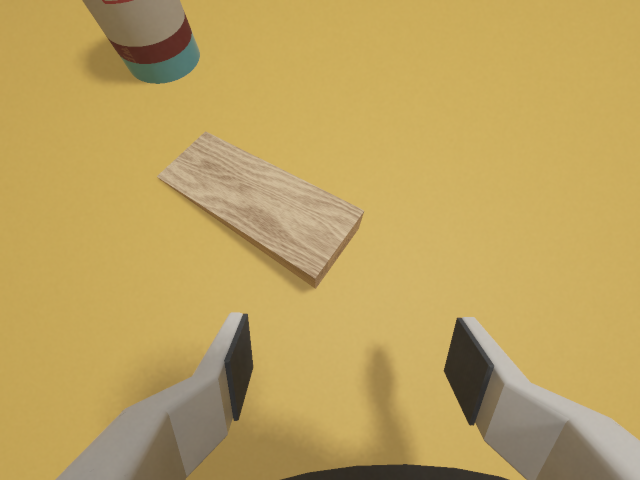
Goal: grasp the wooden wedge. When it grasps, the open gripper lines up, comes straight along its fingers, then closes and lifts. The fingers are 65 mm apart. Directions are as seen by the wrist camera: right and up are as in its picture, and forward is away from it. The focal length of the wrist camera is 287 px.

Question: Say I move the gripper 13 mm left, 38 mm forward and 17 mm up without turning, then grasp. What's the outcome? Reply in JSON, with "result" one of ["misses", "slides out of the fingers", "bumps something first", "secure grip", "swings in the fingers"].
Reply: {"result": "slides out of the fingers"}

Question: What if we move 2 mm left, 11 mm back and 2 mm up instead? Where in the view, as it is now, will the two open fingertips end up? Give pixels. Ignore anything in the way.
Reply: [234, 348] and [458, 352]

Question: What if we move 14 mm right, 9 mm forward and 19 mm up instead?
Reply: [296, 278] and [478, 281]

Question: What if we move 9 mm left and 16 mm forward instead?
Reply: [239, 326] and [407, 329]

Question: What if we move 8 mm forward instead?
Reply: [256, 333] and [439, 336]

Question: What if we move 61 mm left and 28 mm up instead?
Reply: [65, 255] and [263, 259]

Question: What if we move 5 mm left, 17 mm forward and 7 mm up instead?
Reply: [248, 308] and [416, 311]

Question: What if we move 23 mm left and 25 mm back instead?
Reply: [132, 377] and [401, 382]
